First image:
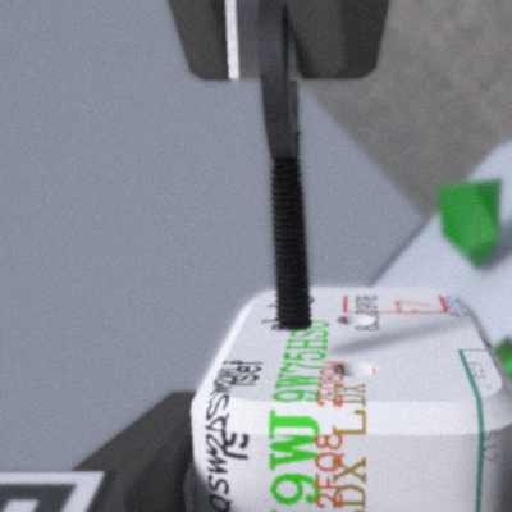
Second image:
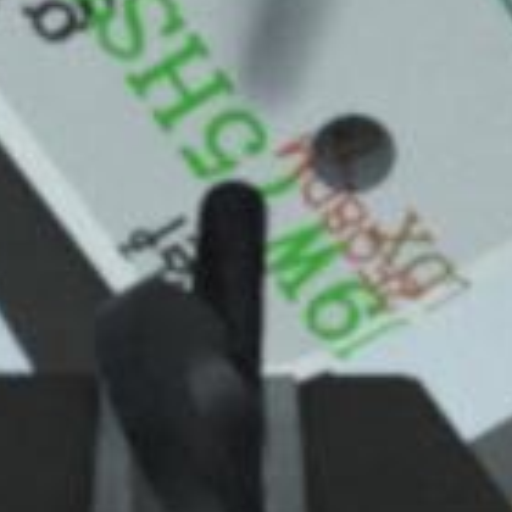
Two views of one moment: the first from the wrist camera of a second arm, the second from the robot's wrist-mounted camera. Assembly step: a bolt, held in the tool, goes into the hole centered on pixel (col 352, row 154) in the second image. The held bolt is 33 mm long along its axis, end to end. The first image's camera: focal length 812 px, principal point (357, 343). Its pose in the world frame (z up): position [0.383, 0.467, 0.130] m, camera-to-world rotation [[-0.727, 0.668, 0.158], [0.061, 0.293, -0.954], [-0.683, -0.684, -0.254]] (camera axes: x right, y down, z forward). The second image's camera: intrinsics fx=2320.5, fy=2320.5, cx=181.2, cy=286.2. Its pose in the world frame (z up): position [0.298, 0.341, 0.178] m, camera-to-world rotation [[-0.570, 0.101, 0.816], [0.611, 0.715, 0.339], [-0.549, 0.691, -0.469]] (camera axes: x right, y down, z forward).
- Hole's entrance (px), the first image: (355, 369)
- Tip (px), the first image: (294, 326)
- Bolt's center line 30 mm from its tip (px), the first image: (278, 28)
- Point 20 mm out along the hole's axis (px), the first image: (355, 177)
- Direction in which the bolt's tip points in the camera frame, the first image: [0.03, 0.96, 0.27]
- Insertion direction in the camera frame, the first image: [0.00, 0.96, 0.29]
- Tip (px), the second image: (233, 210)
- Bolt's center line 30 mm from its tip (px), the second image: (212, 487)
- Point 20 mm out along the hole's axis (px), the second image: (375, 312)
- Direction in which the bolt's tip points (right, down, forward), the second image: [0.05, -0.43, 0.90]
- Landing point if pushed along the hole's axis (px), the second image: (232, 181)
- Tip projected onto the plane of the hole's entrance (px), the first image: (295, 362)

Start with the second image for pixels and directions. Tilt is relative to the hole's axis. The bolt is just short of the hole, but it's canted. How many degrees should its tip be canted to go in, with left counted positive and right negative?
+2°

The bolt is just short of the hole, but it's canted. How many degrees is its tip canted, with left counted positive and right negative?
-2°

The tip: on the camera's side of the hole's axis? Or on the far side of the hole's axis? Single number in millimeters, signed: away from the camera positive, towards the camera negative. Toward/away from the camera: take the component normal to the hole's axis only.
+1

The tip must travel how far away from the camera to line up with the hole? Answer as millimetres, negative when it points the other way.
-1
